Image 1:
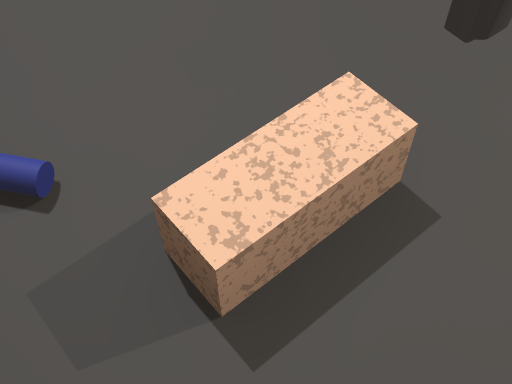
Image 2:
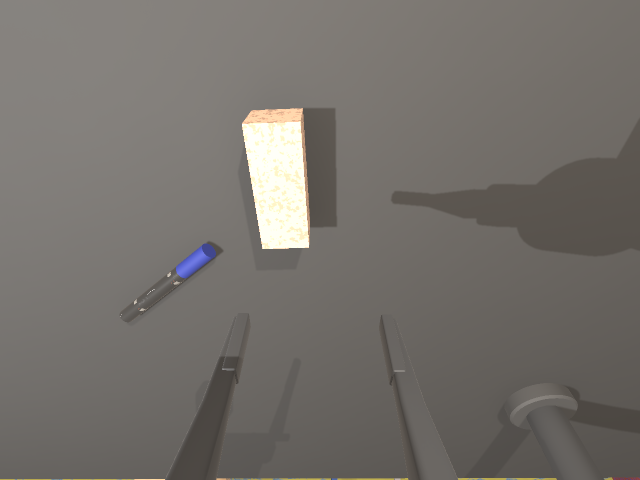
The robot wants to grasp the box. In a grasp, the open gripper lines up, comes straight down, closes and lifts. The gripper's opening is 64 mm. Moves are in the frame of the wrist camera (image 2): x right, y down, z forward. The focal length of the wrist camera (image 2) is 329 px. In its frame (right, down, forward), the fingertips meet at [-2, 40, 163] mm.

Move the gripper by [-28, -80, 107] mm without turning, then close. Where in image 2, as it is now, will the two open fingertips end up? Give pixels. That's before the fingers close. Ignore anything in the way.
[244, 189] and [322, 191]

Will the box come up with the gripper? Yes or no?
Yes
